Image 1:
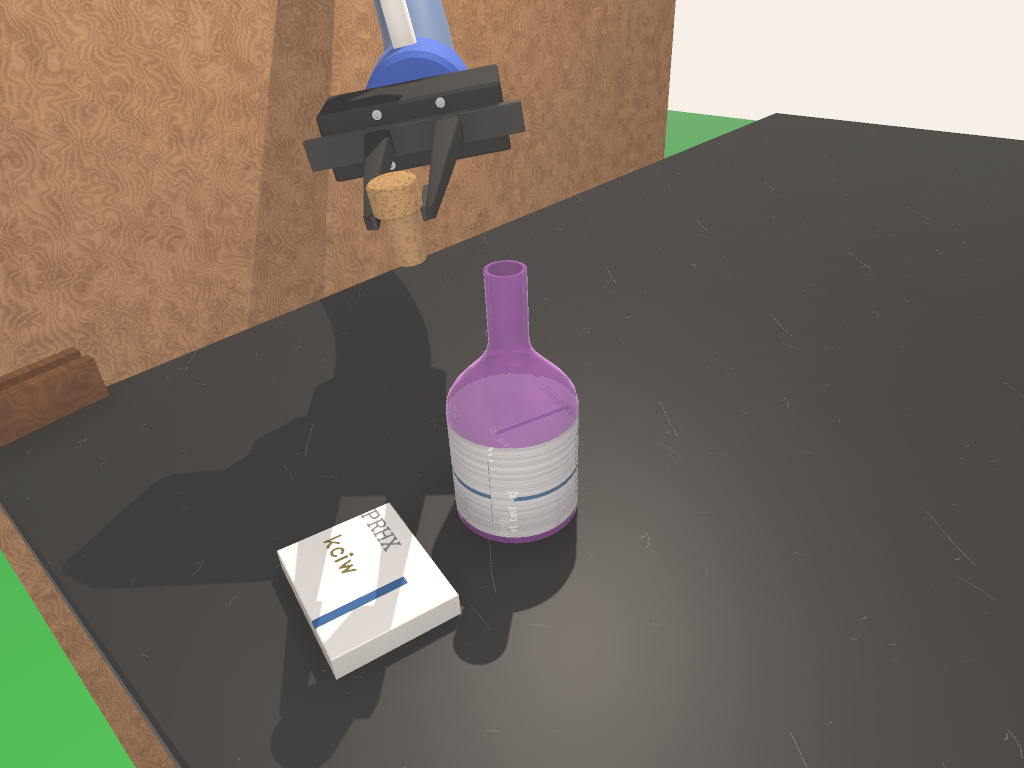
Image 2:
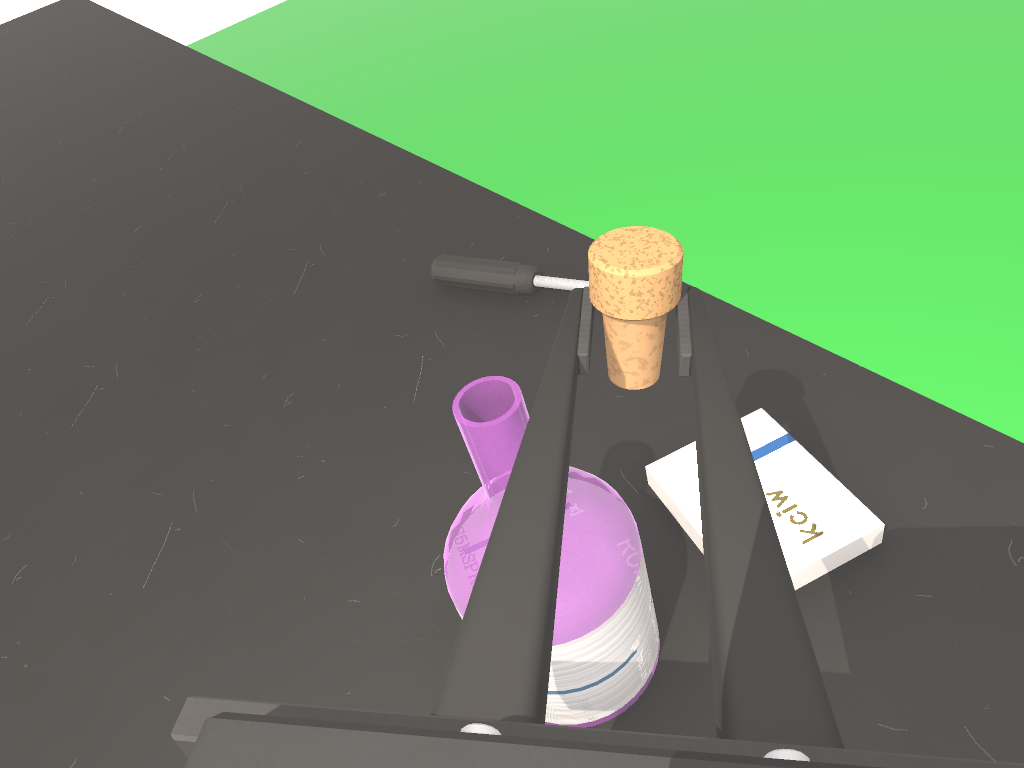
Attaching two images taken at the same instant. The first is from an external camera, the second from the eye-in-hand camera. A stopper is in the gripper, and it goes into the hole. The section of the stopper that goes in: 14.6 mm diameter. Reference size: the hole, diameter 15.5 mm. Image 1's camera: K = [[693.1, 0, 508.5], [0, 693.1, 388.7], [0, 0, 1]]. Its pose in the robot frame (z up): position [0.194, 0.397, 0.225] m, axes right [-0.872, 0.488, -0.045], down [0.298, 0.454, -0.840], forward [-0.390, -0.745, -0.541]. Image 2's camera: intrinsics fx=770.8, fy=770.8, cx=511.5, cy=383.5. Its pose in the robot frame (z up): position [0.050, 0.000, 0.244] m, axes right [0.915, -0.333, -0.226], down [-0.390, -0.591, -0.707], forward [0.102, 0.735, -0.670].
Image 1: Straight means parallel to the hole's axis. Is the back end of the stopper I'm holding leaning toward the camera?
Yes.
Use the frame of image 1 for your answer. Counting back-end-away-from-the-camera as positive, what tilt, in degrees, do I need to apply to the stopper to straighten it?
4 degrees
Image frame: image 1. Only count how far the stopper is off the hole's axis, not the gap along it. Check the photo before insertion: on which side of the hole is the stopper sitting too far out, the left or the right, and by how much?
The left, 39.3 mm
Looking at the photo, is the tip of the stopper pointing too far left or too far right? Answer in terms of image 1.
It's pointing too far right.
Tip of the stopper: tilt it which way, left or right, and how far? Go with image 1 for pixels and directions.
8° to the left
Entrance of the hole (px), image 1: (505, 268)
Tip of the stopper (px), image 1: (412, 259)
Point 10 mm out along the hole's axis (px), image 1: (504, 246)
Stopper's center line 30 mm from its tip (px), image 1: (393, 192)
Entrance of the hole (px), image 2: (486, 400)
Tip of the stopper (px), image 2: (633, 373)
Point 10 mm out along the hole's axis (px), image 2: (477, 373)
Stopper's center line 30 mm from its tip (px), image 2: (635, 268)
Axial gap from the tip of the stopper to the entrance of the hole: 6.3 mm
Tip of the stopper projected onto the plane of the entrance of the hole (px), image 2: (636, 391)
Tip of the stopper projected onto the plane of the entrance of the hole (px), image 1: (414, 273)
